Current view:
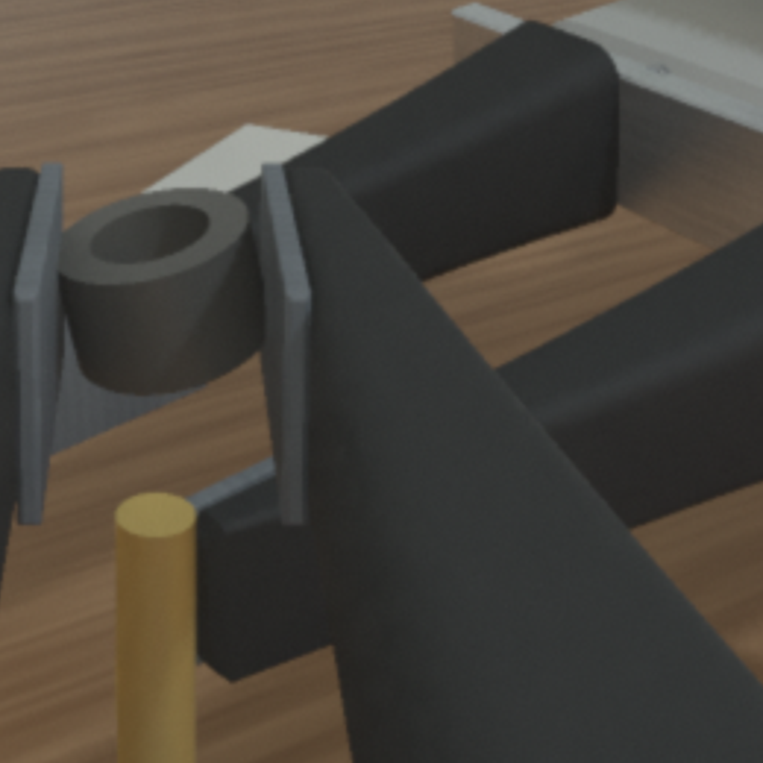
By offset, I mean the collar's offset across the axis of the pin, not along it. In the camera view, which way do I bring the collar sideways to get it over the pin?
To the left
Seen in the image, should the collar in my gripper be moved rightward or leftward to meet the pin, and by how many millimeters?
Leftward, 2 mm
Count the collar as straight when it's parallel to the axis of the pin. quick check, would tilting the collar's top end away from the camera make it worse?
no
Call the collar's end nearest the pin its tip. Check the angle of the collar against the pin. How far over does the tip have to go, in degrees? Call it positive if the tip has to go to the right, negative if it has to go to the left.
-12°
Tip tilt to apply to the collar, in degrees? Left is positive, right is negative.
+12°
